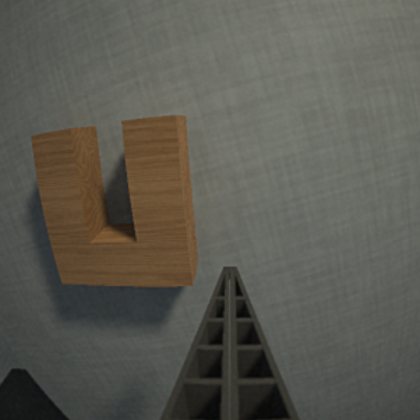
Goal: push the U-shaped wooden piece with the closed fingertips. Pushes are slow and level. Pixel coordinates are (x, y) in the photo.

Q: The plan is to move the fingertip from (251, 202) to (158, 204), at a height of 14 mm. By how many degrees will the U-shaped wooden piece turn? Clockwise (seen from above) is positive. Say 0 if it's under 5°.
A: 0
